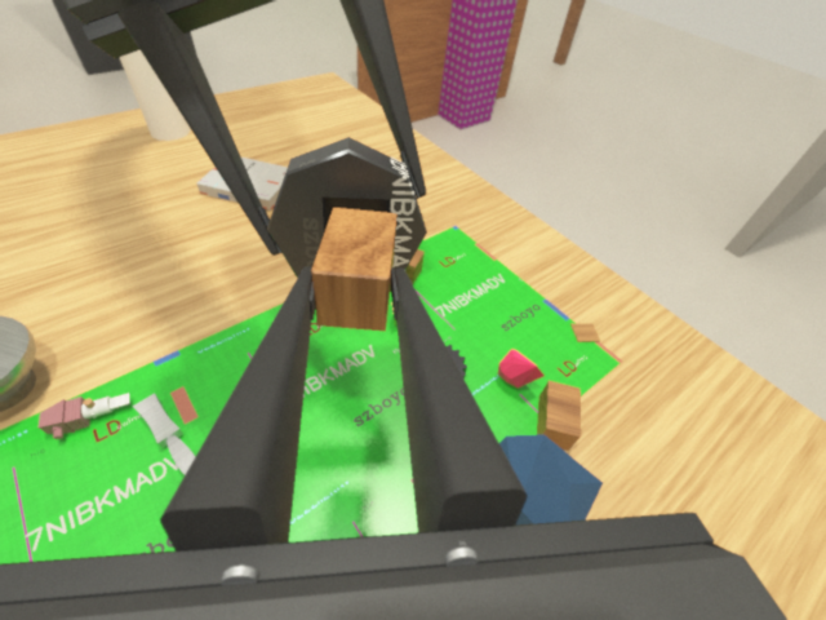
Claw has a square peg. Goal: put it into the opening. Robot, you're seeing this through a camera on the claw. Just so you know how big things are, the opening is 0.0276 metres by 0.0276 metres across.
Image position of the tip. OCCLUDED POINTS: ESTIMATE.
(365, 236)

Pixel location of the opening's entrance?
(356, 228)

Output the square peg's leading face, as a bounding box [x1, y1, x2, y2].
[335, 208, 395, 262]

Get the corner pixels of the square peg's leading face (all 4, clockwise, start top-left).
(335, 208), (395, 214), (392, 262), (337, 257)

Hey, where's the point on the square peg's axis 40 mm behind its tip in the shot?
(351, 302)

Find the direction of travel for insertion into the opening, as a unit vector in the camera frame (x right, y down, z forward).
[-0.11, -0.61, 0.78]

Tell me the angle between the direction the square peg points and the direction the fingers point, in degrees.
10°

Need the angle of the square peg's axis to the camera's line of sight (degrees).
33°

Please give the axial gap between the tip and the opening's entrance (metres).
0.012 m

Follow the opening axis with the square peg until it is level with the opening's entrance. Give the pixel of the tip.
(364, 223)

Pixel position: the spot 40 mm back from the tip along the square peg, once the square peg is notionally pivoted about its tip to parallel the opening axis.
(367, 294)

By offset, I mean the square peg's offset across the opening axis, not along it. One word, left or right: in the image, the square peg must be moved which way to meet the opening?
left

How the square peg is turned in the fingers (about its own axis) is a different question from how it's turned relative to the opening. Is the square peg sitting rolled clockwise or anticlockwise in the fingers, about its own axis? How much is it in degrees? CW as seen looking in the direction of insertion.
0°

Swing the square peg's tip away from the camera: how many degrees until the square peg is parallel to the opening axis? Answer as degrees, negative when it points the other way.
5

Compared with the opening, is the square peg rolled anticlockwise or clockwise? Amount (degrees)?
0°

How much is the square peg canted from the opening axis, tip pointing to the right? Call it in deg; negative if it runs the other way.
8

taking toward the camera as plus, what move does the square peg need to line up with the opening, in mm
-3 mm

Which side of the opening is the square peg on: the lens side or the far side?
the lens side
